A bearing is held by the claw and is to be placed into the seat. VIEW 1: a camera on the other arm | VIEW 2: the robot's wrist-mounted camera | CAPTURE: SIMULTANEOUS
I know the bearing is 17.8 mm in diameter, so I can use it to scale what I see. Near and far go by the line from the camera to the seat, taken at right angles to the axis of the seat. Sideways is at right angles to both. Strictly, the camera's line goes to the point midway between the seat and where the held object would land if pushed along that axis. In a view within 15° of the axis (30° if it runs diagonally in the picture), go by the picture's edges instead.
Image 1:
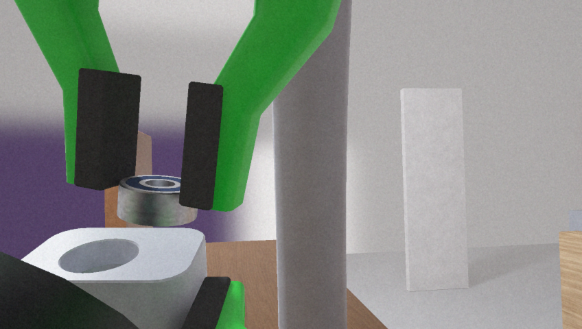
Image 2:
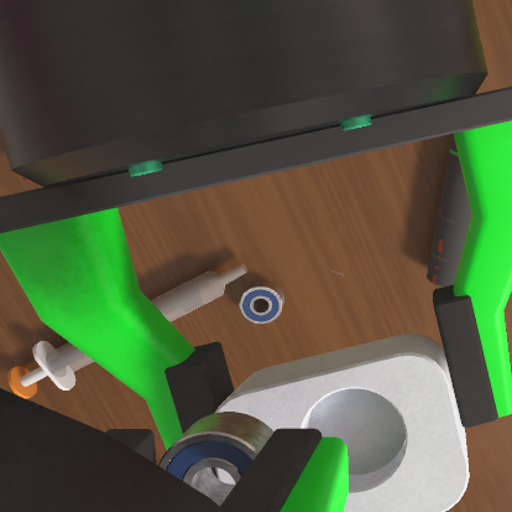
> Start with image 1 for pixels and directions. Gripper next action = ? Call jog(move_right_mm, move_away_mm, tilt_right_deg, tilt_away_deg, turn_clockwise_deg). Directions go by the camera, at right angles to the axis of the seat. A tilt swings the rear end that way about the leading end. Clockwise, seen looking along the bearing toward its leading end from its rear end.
jog(-13.8, 11.0, -8, -2, 0)
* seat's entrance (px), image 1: [100, 254]
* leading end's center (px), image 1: [158, 214]
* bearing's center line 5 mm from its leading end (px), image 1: [159, 193]
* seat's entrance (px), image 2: [353, 439]
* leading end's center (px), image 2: [231, 464]
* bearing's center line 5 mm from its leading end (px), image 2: [219, 480]
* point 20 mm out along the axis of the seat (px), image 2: [338, 483]
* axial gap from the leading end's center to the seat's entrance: 12.8 mm
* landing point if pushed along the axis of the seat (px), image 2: [251, 438]
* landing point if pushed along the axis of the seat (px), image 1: [162, 263]
